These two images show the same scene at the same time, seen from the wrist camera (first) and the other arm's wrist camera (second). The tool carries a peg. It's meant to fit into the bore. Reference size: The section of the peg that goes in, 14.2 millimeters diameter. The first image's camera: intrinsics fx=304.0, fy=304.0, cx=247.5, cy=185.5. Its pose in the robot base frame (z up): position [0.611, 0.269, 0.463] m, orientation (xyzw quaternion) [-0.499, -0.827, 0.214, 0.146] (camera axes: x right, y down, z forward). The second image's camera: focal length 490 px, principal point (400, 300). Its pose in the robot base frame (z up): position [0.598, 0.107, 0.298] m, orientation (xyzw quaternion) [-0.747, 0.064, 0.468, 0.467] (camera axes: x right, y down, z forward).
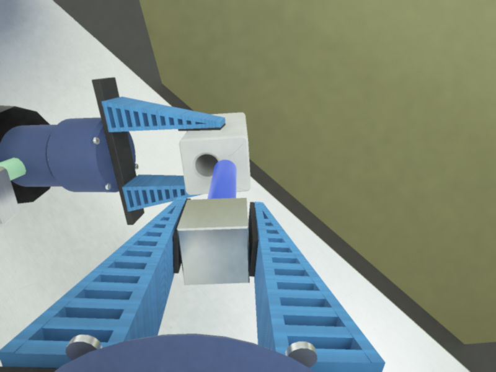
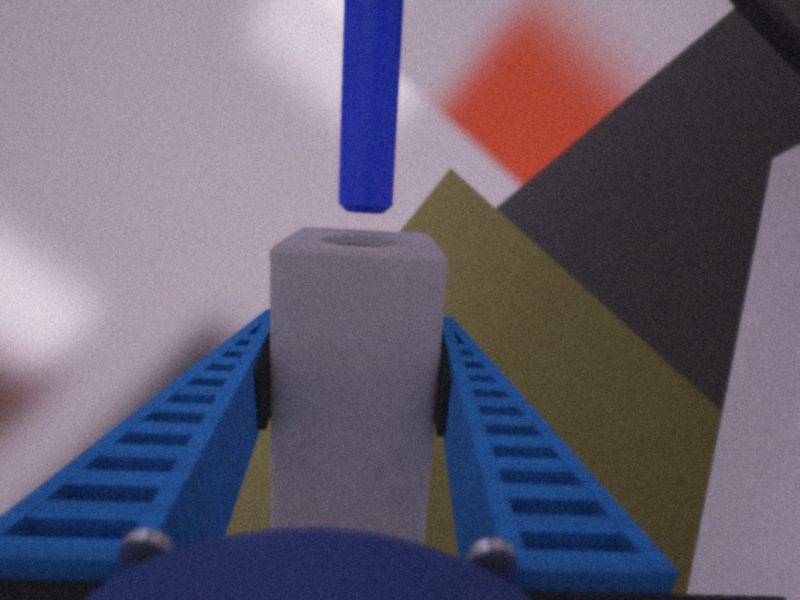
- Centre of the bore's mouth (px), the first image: (207, 166)
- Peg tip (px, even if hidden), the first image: (225, 169)
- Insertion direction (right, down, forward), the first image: [-0.03, -0.39, 0.92]
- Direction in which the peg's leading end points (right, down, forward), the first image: [-0.03, -0.39, 0.92]
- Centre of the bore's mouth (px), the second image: (359, 241)
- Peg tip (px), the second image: (365, 212)
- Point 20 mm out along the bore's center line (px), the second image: (362, 154)
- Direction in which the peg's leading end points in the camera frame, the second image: [-0.06, 0.97, 0.24]
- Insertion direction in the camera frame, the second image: [-0.06, 0.97, 0.24]
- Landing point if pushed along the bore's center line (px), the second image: (364, 235)
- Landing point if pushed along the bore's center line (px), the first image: (225, 166)
